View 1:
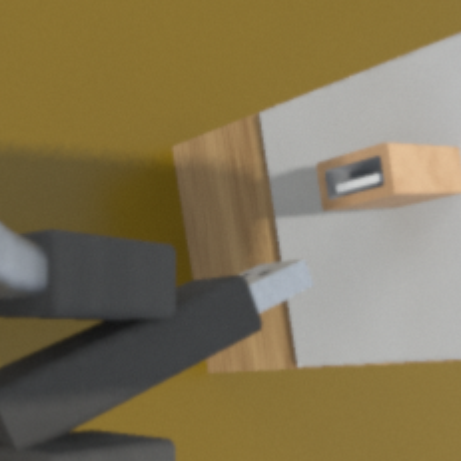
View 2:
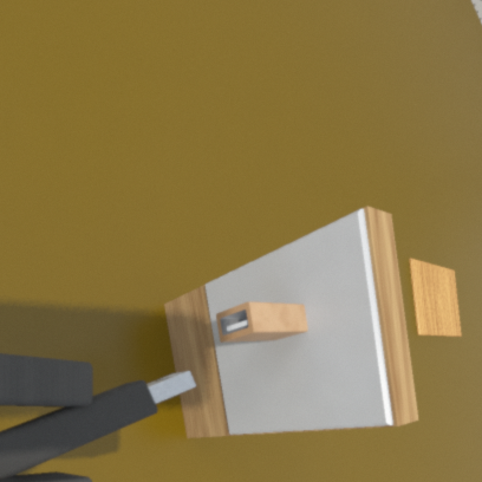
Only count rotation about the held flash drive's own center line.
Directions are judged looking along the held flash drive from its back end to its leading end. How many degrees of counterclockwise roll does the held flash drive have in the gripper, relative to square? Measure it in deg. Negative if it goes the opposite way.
-1
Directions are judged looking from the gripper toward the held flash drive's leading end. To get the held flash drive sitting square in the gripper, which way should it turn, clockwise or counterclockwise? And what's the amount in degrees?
counterclockwise, 1°
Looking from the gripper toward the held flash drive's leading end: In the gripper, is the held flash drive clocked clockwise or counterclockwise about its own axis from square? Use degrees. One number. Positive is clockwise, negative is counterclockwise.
1
